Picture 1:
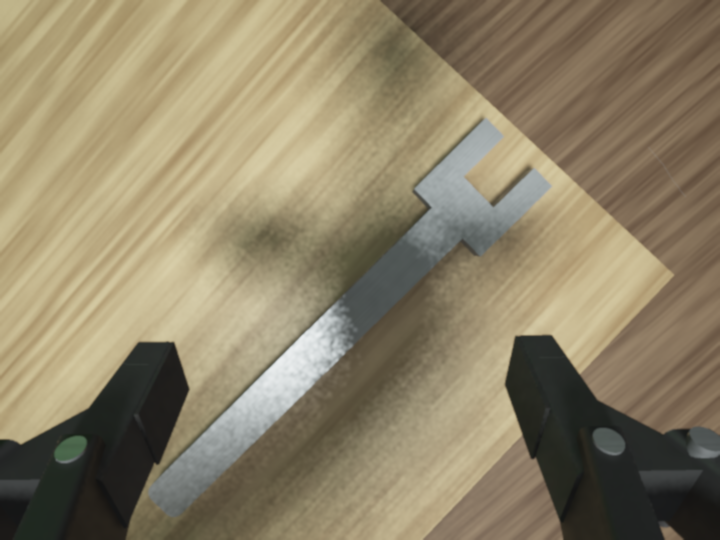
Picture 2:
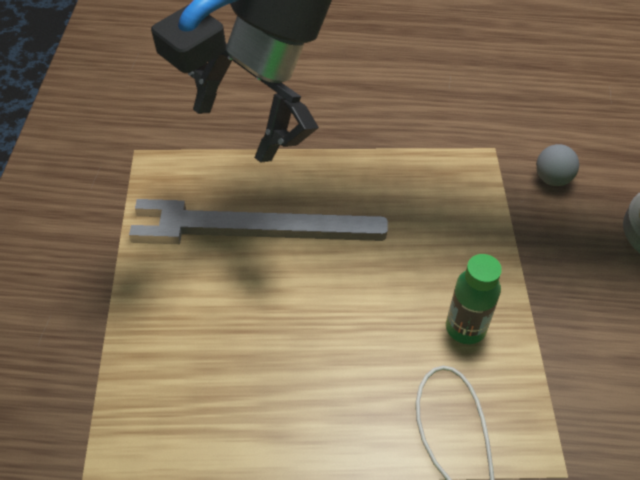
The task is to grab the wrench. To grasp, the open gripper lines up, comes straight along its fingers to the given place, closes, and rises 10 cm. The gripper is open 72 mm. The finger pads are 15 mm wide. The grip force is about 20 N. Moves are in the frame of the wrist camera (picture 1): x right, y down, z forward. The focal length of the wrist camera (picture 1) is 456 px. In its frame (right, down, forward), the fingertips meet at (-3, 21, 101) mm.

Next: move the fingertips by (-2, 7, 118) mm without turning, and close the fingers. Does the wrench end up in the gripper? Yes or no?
No

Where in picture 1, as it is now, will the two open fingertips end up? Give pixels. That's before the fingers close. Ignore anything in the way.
(274, 329) and (424, 326)

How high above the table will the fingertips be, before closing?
17 mm
